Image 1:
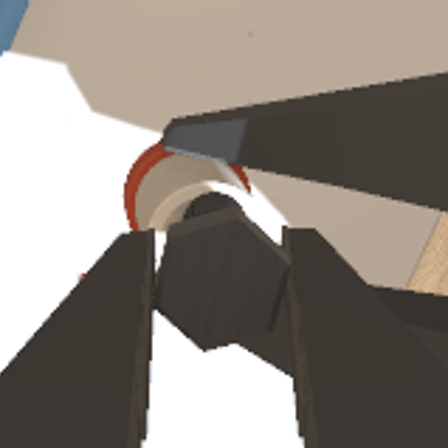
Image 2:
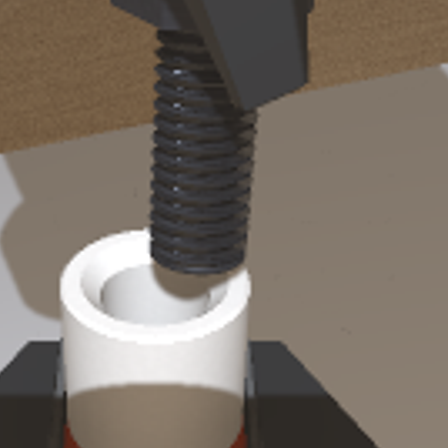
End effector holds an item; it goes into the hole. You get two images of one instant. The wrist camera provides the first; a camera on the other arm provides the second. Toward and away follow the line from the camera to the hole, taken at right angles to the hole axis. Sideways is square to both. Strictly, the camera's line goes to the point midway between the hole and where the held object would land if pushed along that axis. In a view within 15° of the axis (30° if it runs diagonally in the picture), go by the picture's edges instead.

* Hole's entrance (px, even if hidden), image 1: (206, 240)
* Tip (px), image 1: (214, 221)
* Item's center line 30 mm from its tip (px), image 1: (220, 285)
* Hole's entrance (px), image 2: (155, 279)
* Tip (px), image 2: (197, 254)
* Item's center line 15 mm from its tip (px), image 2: (205, 108)
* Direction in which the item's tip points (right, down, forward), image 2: [-0.04, 0.87, 0.49]
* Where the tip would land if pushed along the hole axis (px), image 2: (196, 278)
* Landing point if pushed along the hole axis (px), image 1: (211, 215)

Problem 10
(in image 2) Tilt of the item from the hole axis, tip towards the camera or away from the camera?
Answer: Towards

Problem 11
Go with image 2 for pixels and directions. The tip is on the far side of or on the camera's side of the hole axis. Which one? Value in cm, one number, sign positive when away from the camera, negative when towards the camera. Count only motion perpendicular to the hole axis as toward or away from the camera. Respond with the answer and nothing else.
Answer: 0.0

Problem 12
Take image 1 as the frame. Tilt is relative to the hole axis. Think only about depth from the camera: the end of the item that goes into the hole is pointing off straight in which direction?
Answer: Away from the camera

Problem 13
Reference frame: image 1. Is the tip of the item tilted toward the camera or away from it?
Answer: away

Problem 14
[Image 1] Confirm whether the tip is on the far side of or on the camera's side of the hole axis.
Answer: Camera's side

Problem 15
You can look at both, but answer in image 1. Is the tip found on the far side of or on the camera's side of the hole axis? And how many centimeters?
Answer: Camera's side, 0.3 cm
